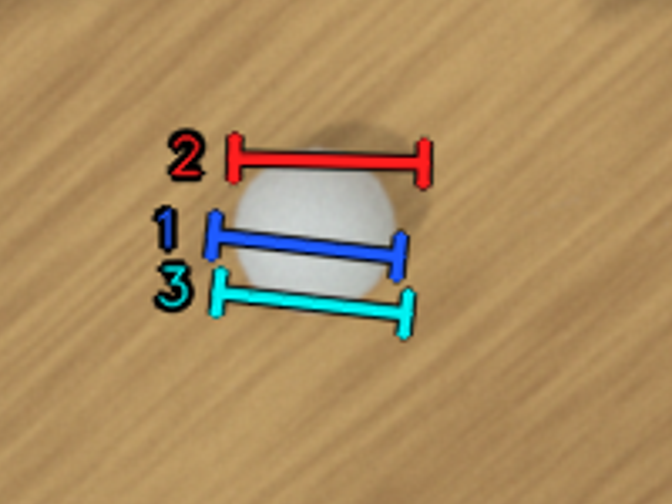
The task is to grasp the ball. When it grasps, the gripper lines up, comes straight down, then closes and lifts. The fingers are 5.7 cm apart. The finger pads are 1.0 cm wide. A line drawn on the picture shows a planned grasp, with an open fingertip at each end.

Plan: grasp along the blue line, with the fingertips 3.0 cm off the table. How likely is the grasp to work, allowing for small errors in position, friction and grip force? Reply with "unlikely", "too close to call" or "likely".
likely
